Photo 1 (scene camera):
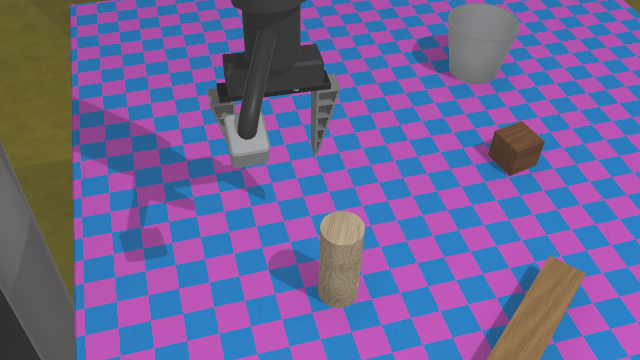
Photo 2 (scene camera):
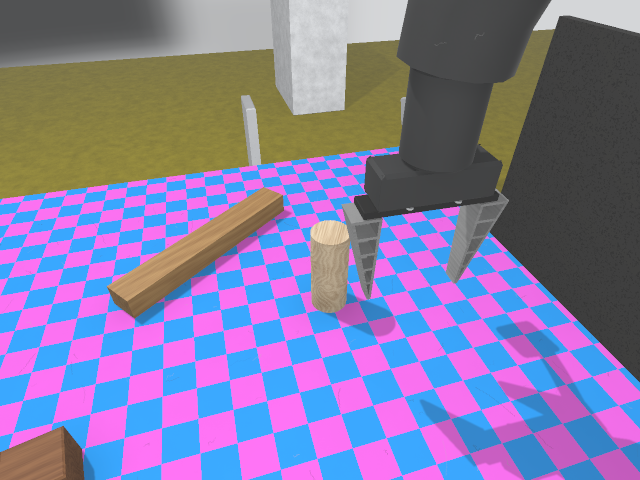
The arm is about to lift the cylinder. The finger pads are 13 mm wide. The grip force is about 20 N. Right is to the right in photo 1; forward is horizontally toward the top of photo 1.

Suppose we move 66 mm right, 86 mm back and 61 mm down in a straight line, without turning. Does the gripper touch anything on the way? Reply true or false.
false
